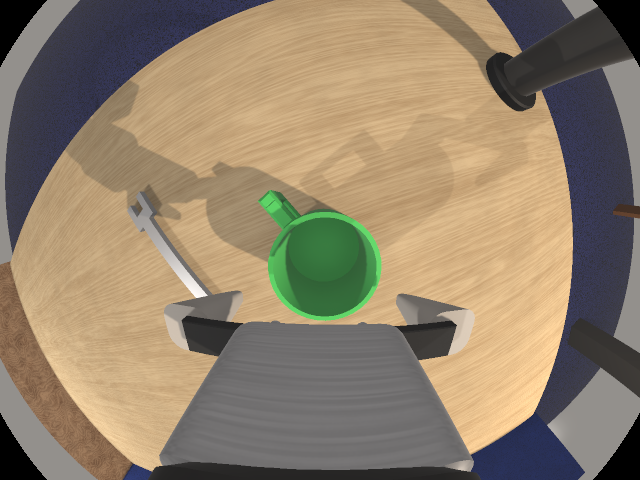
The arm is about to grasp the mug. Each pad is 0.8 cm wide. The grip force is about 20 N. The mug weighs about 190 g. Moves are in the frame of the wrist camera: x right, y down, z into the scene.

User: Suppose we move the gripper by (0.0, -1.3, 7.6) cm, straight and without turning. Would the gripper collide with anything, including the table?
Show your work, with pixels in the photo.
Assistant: Path of the gripper's tip: (319, 300) to (320, 266)
Height above the table: 9.2 cm to 1.5 cm
After 6.1 cm, the body of the gripper hits the mug at (372, 295).
Answer: Yes

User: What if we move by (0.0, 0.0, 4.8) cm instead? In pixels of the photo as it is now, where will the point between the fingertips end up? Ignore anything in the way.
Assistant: (319, 285)

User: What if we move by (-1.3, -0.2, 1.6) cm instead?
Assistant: (300, 291)

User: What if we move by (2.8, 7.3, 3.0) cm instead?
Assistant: (353, 371)

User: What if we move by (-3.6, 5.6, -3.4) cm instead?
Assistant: (255, 403)

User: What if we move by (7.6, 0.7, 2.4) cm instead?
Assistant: (418, 297)

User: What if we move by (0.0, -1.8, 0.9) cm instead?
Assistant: (319, 269)

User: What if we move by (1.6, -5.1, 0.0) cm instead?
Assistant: (346, 217)

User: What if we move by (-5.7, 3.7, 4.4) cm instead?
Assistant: (253, 325)
